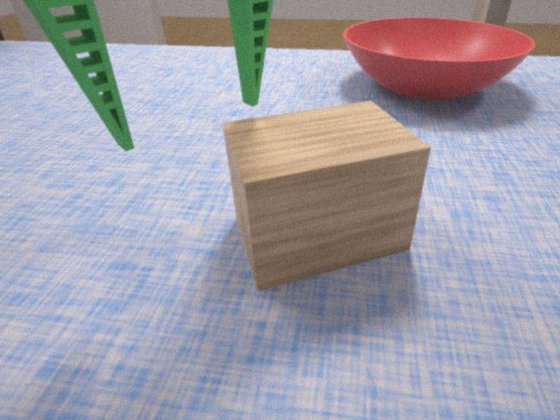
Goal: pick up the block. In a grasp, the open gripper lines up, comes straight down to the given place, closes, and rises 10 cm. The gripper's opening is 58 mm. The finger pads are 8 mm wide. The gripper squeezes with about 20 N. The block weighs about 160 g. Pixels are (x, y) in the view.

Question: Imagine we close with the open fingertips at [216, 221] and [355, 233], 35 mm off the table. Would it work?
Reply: No.
